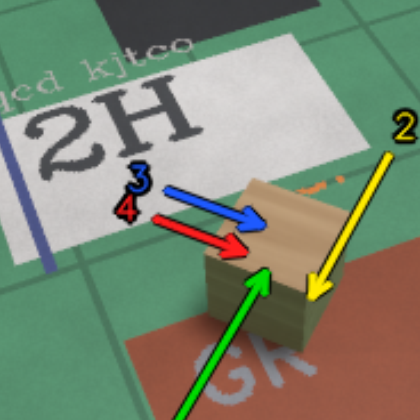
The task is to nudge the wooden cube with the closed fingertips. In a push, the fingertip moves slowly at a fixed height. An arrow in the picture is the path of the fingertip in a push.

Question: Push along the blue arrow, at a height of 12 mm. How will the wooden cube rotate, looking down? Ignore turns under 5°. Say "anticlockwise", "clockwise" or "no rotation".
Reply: clockwise
